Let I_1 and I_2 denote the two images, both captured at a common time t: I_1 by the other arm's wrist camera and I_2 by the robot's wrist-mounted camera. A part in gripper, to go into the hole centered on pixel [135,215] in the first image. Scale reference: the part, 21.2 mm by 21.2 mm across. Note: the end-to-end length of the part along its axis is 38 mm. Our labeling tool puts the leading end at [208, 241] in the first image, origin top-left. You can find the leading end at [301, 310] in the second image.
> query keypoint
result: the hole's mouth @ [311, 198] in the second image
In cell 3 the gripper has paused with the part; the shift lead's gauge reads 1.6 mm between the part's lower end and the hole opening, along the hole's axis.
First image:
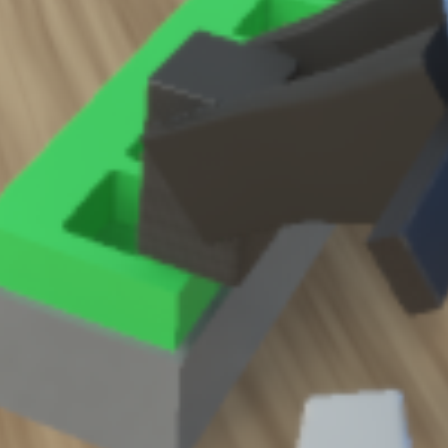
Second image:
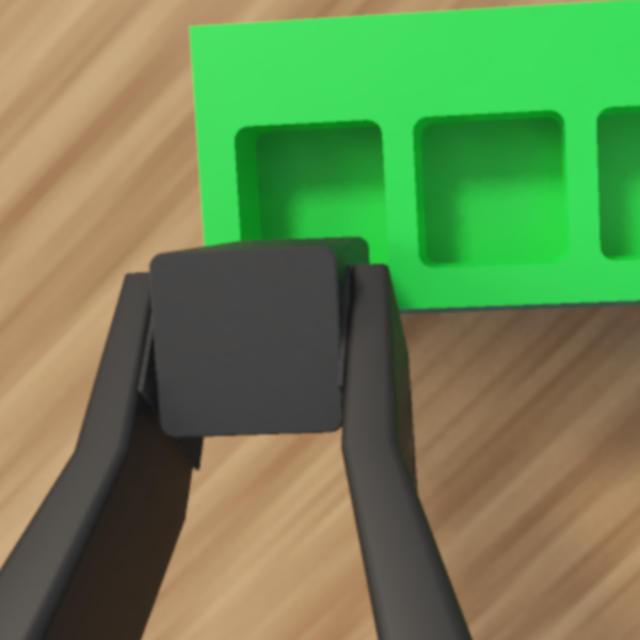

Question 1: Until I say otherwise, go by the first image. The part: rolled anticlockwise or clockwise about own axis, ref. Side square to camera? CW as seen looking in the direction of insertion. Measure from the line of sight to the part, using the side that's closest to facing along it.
Clockwise
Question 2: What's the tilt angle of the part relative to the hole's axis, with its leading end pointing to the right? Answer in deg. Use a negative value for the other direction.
-1.1
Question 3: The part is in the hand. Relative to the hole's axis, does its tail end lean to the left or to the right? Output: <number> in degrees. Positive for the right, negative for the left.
+1.1
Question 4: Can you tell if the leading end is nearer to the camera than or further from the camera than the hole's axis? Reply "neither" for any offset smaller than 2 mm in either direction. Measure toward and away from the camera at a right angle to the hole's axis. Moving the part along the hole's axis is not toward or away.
Nearer
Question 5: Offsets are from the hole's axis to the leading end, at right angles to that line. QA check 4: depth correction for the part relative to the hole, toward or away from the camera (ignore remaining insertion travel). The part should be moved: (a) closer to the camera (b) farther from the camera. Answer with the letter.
b
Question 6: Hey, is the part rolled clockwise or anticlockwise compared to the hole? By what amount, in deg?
Clockwise, 0.3°
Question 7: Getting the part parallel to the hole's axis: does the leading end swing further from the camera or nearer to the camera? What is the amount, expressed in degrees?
Further, 2.3°
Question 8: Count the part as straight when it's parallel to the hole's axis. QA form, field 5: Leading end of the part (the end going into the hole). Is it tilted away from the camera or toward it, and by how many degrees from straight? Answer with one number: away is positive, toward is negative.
-2.3°
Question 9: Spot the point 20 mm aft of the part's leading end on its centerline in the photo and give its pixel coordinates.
[216, 154]
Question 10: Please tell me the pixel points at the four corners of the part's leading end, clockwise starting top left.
[182, 196], [281, 229], [236, 290], [132, 253]
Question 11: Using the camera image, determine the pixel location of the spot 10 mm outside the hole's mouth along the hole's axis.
[137, 174]
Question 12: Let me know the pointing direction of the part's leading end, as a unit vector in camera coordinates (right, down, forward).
[-0.14, 0.87, 0.47]
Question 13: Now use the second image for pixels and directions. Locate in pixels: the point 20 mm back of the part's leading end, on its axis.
[276, 325]
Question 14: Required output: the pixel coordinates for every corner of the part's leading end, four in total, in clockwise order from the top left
[225, 241], [368, 235], [375, 378], [234, 383]
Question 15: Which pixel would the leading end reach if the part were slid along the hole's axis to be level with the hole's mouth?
[303, 309]
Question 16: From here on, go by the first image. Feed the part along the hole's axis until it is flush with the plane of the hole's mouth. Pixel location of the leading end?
[207, 248]
